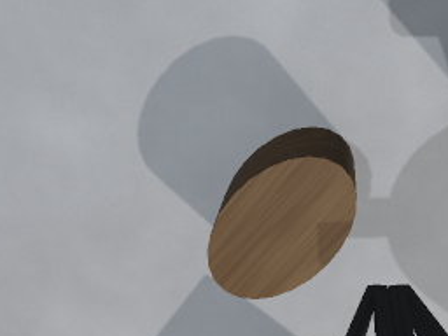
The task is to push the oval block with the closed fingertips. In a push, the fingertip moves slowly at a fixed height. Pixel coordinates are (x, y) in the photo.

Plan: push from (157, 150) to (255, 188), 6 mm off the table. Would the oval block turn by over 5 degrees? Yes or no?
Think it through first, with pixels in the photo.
In the photo, it goes mostly right.
The center of mass is at (284, 211). Projected to the push's height, it's at (286, 200).
The push's line passes through the center of mass.
Pushing right, through the center of mass, slides it with almost no turn.
Answer: No
